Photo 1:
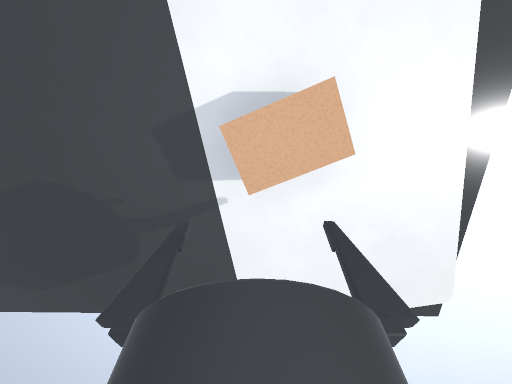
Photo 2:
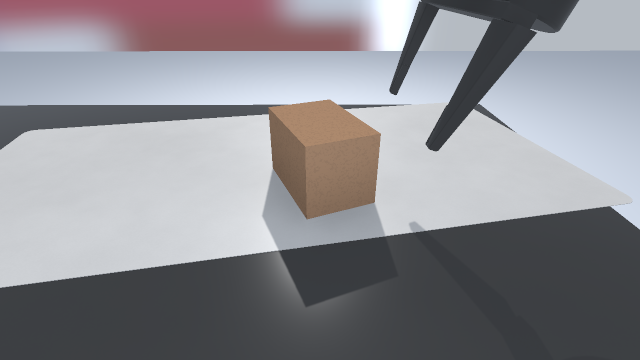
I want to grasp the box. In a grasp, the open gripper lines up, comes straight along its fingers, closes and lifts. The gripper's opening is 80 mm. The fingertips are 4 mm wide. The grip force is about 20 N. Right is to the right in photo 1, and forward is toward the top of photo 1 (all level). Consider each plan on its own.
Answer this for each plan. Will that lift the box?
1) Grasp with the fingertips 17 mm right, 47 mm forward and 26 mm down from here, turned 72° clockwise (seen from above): Yes.
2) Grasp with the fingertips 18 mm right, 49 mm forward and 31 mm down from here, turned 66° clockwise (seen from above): Yes.
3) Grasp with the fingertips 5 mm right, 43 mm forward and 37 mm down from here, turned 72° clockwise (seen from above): Yes.
